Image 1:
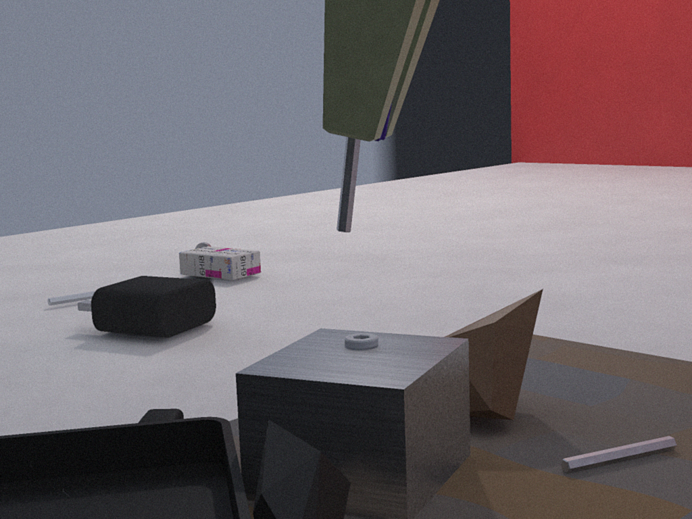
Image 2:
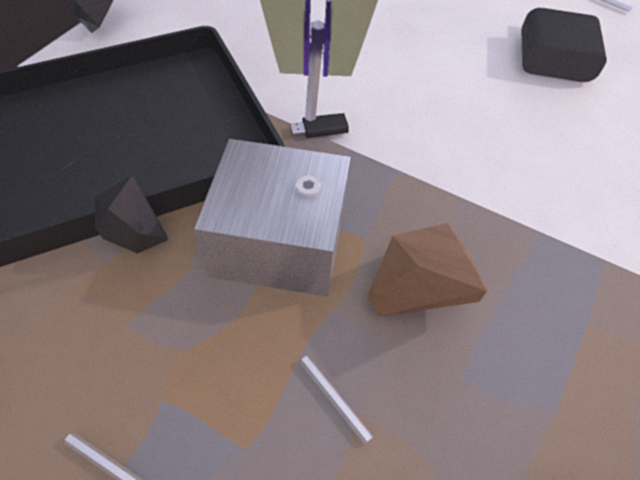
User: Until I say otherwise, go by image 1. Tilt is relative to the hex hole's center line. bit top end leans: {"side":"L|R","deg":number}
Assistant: {"side":"R","deg":8}
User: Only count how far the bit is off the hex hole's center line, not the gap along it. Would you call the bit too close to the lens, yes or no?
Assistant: No
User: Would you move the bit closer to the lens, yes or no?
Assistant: Yes
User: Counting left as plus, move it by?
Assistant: -4.1 mm
